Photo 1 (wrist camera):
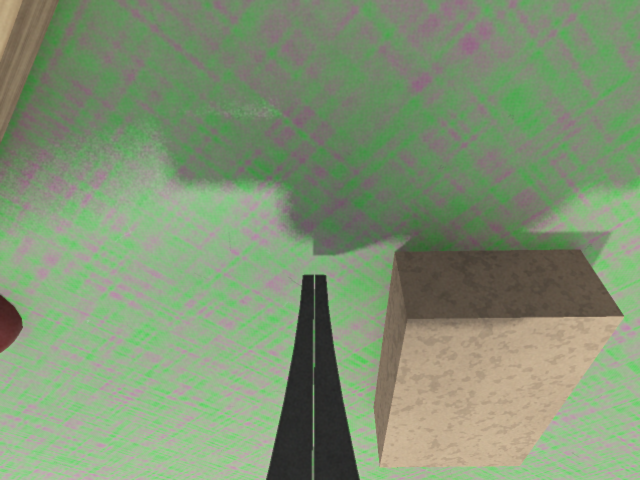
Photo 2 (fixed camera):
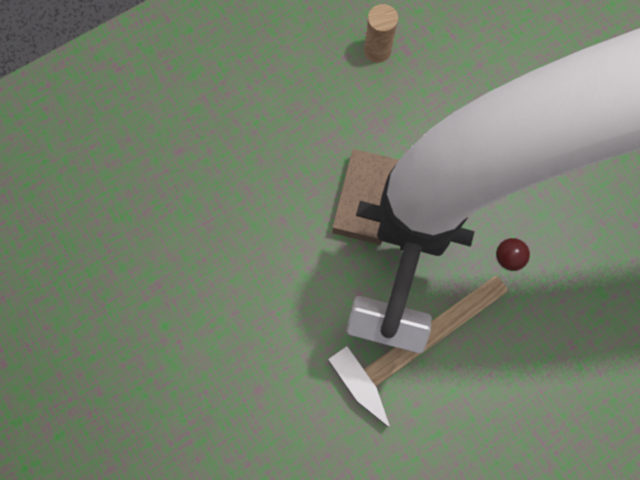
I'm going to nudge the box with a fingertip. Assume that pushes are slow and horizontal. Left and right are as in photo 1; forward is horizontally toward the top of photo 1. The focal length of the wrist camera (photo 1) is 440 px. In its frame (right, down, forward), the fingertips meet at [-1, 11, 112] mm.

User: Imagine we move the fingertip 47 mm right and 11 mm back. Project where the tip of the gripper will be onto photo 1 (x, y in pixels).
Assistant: [489, 309]

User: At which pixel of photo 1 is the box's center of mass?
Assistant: [465, 373]

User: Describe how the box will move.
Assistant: It slides, and turns clockwise by about 25° (seen from above).
